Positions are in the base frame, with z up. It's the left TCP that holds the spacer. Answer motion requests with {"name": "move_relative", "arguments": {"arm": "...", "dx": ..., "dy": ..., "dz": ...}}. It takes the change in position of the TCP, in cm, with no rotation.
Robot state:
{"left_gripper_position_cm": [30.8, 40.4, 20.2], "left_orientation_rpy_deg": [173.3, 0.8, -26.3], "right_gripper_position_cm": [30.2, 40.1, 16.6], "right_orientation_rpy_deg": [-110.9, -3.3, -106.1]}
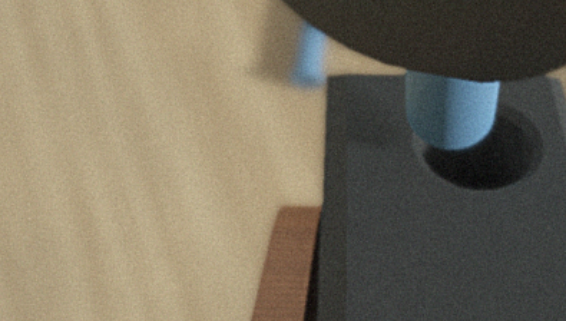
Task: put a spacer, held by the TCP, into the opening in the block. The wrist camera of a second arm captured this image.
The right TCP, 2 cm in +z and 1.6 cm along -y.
{"name": "move_relative", "arguments": {"arm": "right", "dx": 0.0, "dy": -1.6, "dz": 2.0}}
